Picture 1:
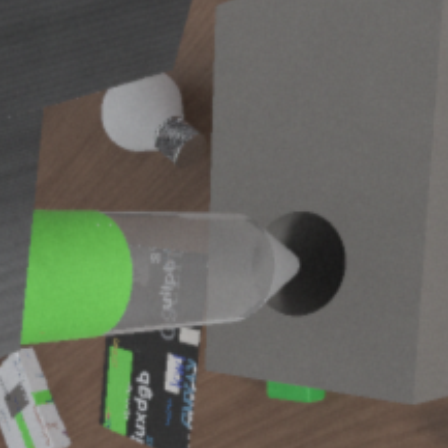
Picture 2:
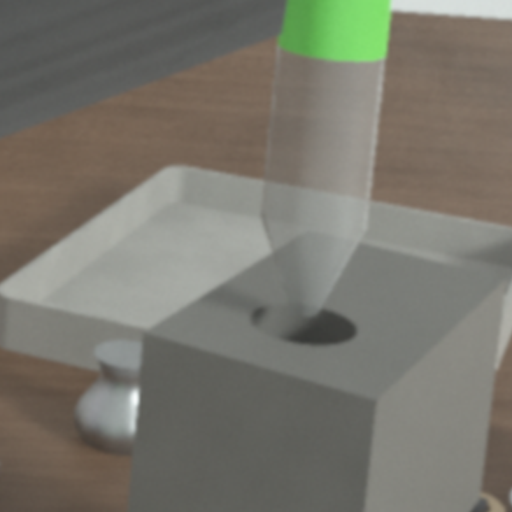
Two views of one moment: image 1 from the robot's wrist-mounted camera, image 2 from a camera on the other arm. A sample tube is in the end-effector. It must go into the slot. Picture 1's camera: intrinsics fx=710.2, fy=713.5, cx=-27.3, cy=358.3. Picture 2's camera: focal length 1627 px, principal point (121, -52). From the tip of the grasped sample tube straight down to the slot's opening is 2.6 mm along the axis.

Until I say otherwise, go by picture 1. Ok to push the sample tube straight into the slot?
Yes. It's lined up and straight, so guide it straight in.
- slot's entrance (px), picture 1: (295, 264)
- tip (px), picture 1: (287, 265)
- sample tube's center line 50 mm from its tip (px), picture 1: (98, 273)
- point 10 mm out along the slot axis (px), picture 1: (264, 265)
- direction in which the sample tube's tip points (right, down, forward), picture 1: [0.85, -0.10, 0.51]
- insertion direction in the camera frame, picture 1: [0.85, -0.10, 0.51]
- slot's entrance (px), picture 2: (303, 323)
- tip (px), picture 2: (303, 311)
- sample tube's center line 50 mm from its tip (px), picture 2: (329, 60)
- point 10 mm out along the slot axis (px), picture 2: (308, 274)
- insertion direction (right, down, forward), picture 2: [-0.08, 0.99, 0.15]
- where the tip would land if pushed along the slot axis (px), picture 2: (302, 323)
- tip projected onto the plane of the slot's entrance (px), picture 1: (295, 264)
